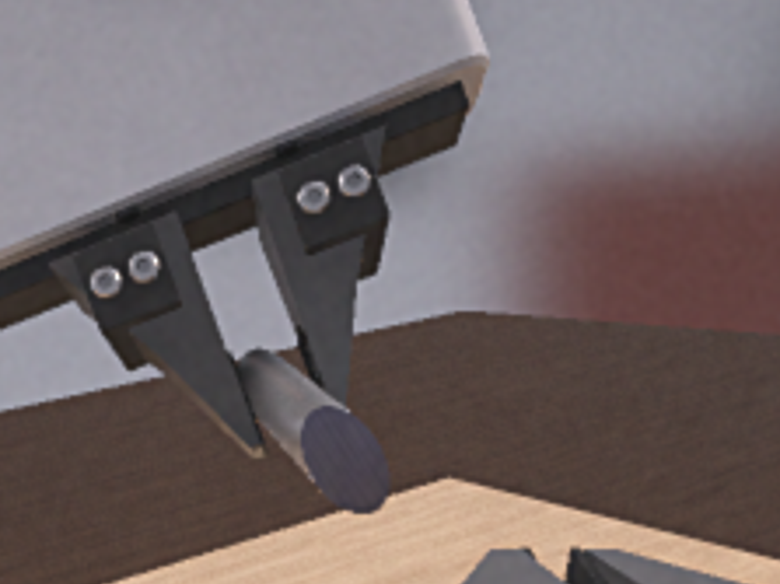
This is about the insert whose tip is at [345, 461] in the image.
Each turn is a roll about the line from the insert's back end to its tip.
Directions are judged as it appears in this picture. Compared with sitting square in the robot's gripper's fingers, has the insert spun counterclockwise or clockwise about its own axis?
Counterclockwise

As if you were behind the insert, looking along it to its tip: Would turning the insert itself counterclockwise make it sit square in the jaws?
Yes
